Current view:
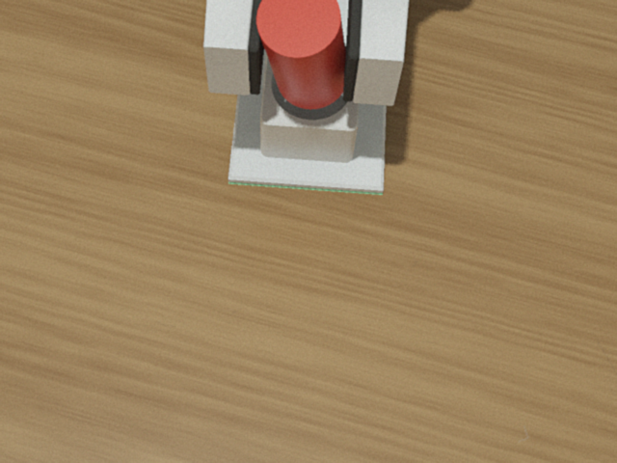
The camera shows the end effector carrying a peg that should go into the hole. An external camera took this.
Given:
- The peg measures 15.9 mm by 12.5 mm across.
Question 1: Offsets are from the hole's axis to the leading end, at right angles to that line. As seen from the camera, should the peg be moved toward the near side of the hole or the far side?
far

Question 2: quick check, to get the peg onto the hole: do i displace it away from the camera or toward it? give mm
away from the camera, 0.8 mm

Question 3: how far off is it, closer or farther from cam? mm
closer, 0.8 mm

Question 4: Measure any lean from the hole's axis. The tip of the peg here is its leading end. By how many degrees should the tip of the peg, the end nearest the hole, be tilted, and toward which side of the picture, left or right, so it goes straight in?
7° to the left

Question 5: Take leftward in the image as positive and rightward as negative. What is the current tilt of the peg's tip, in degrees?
-7°

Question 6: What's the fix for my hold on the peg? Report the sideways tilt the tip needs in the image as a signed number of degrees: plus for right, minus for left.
-7°

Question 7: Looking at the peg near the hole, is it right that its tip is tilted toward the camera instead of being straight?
No
